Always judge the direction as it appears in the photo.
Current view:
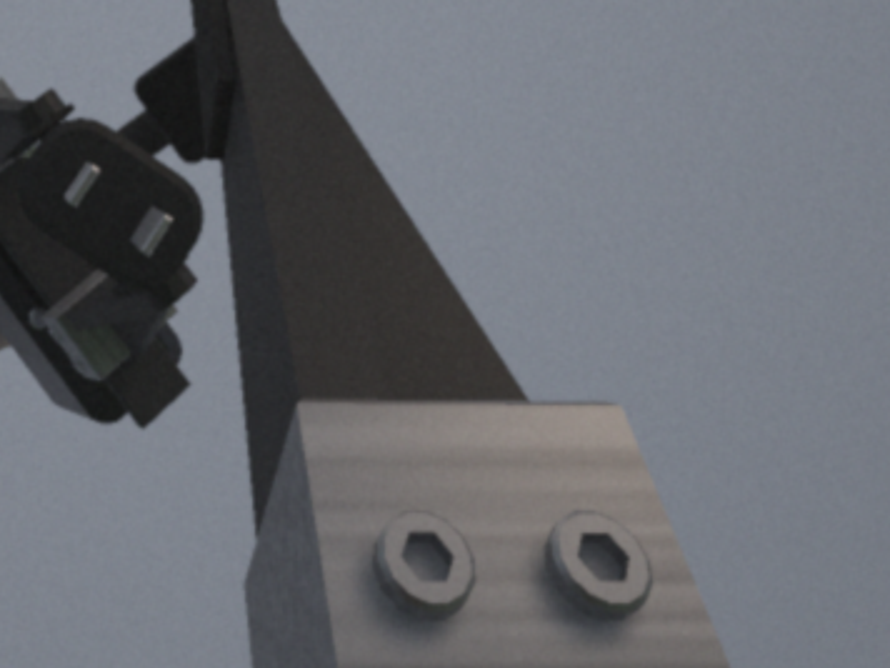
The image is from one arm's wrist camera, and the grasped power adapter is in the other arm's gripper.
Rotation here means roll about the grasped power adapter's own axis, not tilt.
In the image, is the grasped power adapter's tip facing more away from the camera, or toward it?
Toward

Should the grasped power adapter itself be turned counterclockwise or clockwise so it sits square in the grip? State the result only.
Clockwise
